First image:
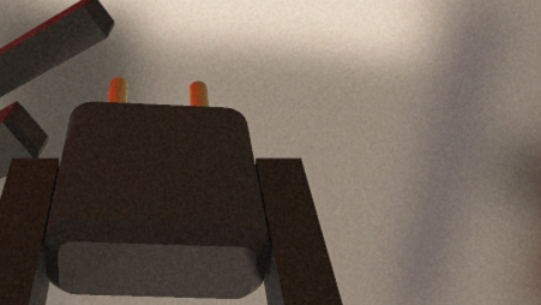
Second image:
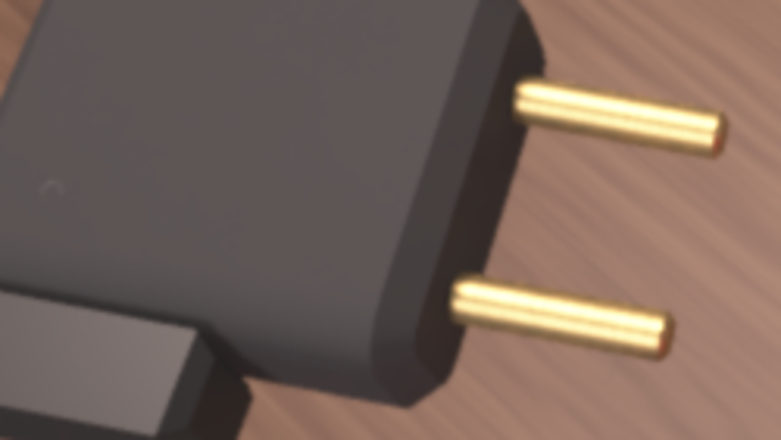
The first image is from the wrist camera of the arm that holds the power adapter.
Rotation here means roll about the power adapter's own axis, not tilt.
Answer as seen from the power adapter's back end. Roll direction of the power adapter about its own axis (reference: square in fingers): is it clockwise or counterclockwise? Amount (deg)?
Clockwise, 2.7°
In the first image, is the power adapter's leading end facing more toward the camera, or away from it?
Away
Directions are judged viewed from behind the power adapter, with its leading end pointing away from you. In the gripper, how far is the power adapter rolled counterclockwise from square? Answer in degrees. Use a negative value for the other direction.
-2.7
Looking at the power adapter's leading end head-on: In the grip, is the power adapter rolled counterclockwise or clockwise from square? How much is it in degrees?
Counterclockwise, 2.7°
